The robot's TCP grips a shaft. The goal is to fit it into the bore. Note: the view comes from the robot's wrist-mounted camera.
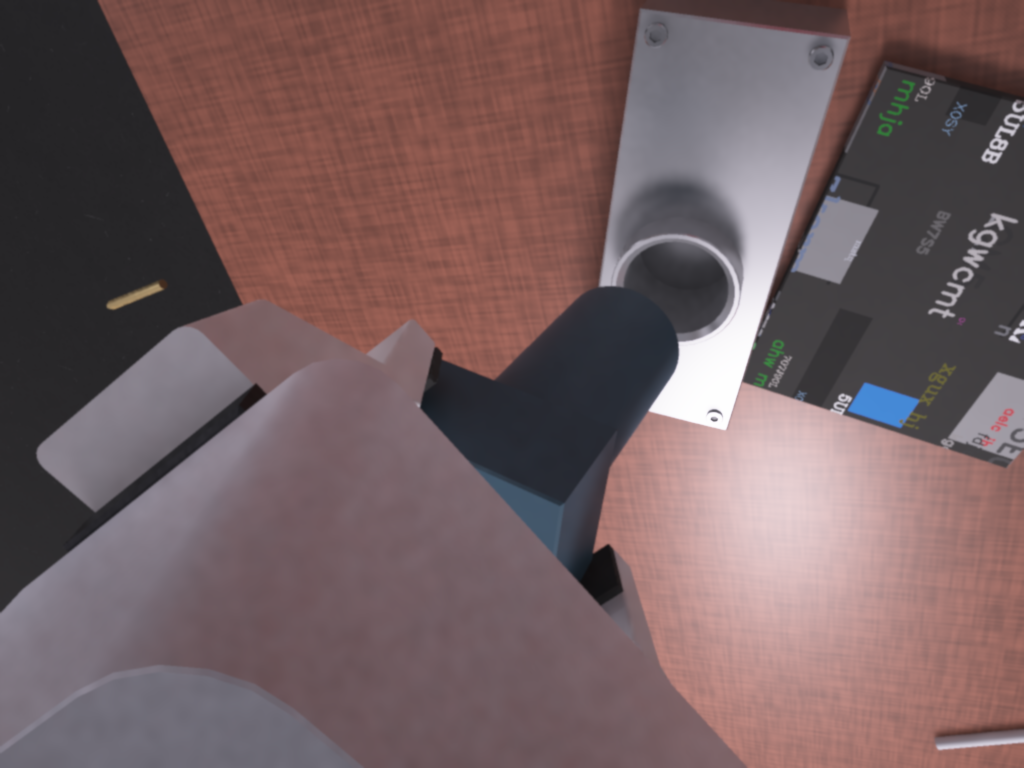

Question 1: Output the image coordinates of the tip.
(619, 342)
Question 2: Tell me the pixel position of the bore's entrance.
(673, 292)
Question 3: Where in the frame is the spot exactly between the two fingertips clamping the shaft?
(498, 475)
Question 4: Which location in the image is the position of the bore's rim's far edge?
(659, 334)
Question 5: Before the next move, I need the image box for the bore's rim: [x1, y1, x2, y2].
[622, 244, 727, 336]
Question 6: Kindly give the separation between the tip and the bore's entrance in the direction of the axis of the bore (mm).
46
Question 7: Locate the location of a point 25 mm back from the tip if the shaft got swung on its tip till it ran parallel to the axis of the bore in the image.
(598, 401)
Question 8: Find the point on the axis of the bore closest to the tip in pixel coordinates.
(648, 378)
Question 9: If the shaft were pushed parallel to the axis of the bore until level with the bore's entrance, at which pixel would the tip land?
(649, 260)
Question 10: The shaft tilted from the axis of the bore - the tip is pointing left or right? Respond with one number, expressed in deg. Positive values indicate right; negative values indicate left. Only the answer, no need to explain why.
+12
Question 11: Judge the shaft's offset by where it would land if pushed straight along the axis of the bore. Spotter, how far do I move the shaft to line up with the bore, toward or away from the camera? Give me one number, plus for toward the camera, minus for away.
-8 mm
